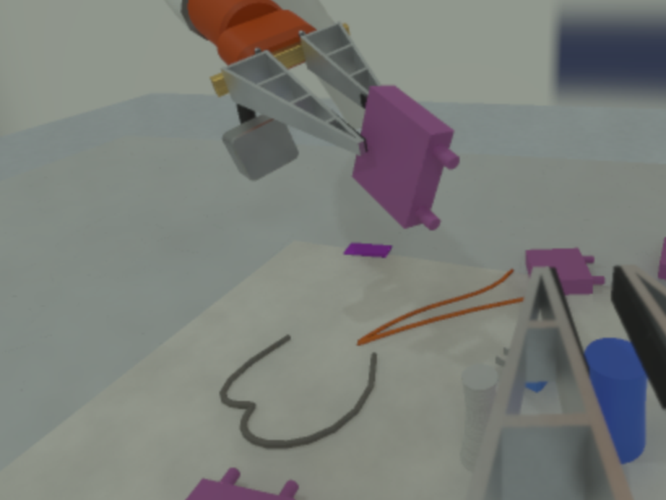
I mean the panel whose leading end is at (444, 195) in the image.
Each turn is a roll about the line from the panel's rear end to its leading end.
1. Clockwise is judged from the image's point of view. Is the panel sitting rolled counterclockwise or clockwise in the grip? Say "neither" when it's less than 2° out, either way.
clockwise
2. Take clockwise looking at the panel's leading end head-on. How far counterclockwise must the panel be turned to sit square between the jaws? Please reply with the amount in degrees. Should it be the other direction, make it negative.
21
